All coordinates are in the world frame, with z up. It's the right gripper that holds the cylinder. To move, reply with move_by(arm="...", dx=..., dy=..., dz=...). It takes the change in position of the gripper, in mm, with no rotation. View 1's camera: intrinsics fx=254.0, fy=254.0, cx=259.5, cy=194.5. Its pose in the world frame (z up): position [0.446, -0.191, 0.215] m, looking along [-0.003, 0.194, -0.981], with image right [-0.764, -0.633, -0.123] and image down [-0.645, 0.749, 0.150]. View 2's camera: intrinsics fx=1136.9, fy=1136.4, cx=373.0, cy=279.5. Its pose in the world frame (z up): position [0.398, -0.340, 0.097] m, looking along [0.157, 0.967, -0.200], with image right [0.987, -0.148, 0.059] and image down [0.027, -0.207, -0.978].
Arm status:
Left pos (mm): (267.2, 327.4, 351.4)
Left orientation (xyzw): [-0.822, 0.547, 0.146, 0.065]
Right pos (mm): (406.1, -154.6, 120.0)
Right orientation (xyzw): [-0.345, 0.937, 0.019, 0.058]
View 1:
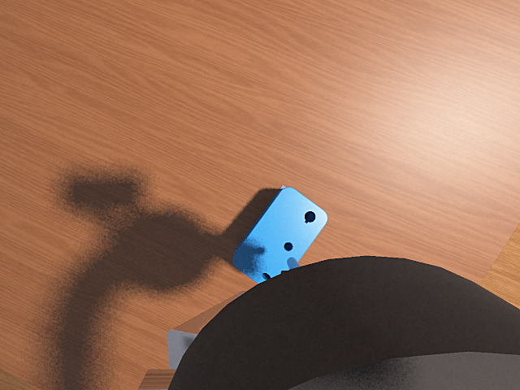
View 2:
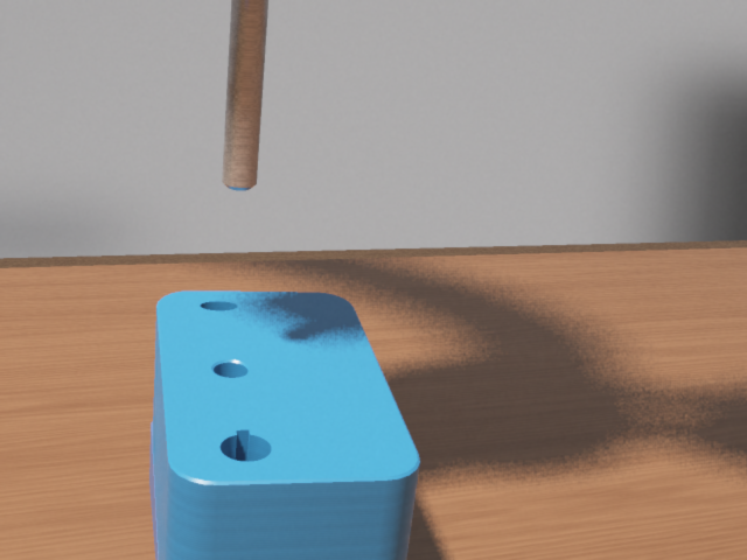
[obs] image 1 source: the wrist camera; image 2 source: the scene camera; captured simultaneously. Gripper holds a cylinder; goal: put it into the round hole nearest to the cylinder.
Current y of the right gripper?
-154.6 mm
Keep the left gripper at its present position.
move_by(arm="left", dx=0.0, dy=0.0, dz=0.0)
